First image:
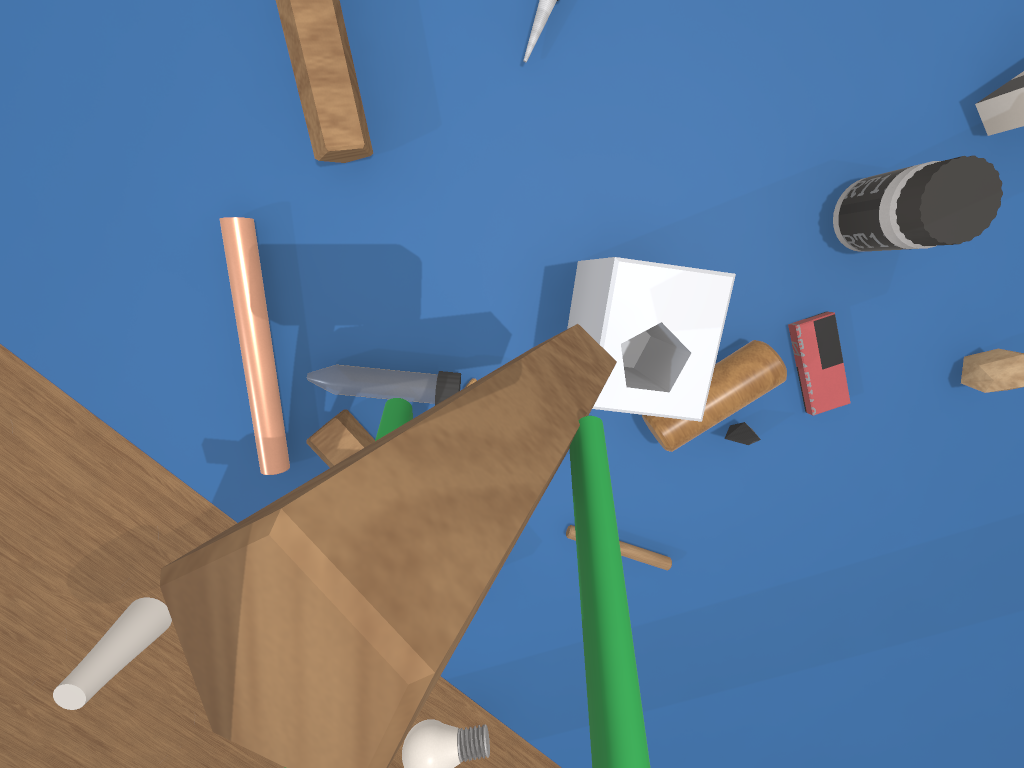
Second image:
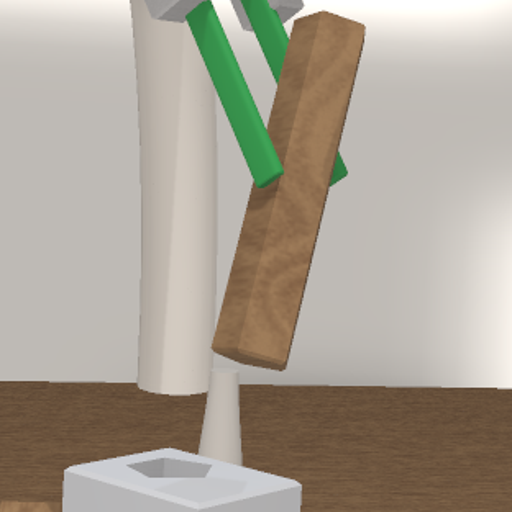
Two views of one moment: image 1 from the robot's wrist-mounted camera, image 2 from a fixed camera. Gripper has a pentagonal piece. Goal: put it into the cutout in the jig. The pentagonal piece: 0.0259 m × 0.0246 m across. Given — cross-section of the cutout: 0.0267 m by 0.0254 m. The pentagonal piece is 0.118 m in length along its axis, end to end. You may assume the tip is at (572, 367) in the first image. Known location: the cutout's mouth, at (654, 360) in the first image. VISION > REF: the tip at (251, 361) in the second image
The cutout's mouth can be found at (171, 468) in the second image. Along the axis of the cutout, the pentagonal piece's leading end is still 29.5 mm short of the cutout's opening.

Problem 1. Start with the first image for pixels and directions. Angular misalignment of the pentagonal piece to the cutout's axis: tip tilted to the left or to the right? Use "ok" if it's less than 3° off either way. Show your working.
Tip at (572, 367)
50 mm back along its center line: (525, 415)
If it were straight, that would be at (612, 415)
The difference has a component of 84.4 px to the left
At about 4.84 px/mm, that's 84.4 / 4.84 = 17.4 mm
Its back end leans asin(17.4 / 50) = 20° that way, so its tip points to the right
Answer: right
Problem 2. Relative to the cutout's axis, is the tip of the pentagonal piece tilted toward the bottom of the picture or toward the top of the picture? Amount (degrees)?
up, 1°
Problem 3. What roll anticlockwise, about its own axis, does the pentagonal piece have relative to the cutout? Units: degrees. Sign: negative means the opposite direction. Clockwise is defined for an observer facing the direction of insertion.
1
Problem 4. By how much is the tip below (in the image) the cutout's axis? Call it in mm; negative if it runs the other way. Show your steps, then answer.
Tip at (572, 367), cutout at (654, 360)
Gap along the axis ≈ 29.5 mm
Pushed straight in, it lands at (559, 351)
Its miss has a component of 9.2 px toward the top of the picture
Scale that way ≈ 2.7 px/mm
Offset = 9.2 / 2.7 = 3.4 mm
Answer: -3.4
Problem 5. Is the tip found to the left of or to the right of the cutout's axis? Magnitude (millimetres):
left, 35.1 mm
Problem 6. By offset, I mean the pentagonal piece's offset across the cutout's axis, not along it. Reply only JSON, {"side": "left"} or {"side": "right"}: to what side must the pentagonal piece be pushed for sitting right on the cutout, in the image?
{"side": "right"}
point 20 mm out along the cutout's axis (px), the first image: (673, 371)
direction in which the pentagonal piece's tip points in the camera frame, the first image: [0.31, -0.23, 0.92]
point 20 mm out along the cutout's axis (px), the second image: (174, 403)
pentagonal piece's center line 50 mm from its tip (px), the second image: (287, 214)
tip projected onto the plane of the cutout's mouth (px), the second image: (246, 451)
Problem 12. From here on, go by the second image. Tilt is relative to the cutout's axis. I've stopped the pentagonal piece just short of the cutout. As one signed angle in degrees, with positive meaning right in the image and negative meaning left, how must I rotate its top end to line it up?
-11°
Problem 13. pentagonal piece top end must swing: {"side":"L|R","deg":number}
{"side":"L","deg":11}
